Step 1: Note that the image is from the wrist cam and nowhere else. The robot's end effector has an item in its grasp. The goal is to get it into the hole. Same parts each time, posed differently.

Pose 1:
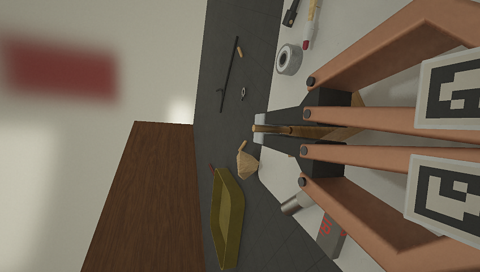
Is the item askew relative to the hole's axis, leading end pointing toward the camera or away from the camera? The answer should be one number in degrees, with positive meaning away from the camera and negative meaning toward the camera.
-0.1
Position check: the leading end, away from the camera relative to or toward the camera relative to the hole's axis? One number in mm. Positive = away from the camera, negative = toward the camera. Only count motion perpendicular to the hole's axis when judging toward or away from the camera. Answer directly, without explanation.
0.0
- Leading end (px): [290, 130]
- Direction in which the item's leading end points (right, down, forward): [0.94, 0.04, 0.34]

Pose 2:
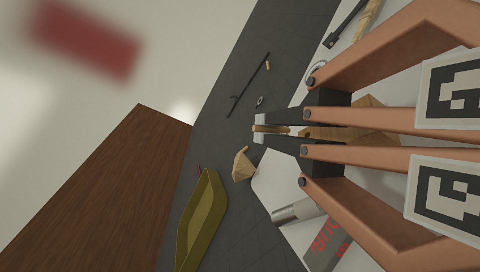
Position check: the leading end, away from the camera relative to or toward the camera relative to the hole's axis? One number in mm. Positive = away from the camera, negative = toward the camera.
8.7
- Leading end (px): [289, 130]
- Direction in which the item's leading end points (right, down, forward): [0.94, 0.04, 0.34]

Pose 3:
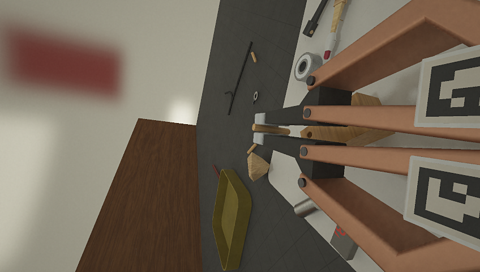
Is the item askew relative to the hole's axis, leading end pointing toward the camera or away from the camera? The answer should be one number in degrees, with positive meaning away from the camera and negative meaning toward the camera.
0.0
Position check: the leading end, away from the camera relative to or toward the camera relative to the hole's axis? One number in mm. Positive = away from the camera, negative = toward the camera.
0.0
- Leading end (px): [289, 132]
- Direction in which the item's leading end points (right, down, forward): [0.93, 0.11, 0.34]

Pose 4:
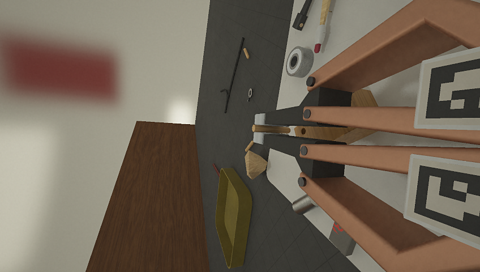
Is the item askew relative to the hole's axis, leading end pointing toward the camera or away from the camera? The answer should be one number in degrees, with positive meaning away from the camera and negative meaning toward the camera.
0.0
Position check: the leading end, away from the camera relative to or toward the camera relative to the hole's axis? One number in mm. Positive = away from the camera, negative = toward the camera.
0.0
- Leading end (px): [289, 130]
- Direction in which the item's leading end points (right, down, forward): [0.94, 0.04, 0.34]

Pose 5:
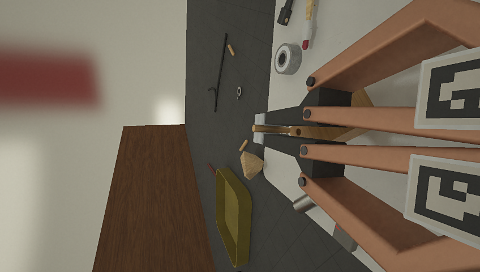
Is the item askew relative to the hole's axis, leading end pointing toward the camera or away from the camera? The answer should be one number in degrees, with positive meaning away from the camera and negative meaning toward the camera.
-2.6
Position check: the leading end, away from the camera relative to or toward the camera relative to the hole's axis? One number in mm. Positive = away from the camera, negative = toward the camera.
1.0
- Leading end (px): [289, 130]
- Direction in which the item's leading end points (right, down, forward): [0.94, 0.04, 0.34]

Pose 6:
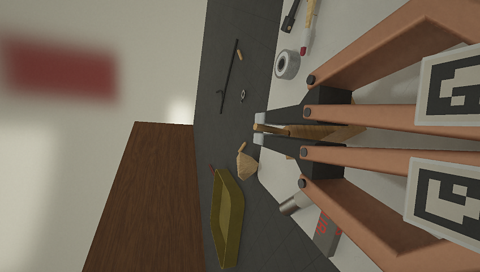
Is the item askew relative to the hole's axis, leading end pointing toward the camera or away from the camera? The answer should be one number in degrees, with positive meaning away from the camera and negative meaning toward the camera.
7.8
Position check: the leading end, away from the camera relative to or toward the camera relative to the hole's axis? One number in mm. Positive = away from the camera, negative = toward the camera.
-2.8
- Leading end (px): [287, 133]
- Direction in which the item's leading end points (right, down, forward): [0.87, 0.15, 0.47]

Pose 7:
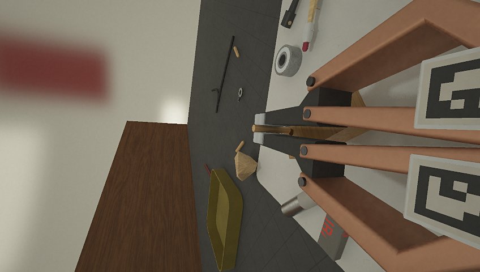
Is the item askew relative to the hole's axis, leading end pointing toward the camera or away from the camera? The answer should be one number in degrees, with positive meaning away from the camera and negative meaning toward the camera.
-1.9
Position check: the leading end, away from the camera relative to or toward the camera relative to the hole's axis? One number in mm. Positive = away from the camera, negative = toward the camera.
0.5
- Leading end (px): [289, 130]
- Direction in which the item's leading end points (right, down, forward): [0.94, 0.04, 0.34]

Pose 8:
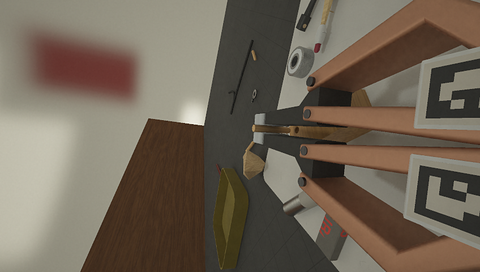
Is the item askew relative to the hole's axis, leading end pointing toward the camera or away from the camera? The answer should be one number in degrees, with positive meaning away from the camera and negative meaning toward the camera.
3.6
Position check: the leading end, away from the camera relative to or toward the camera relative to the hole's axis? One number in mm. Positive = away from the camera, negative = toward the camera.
-0.5
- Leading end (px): [289, 130]
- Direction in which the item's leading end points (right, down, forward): [0.94, 0.04, 0.34]
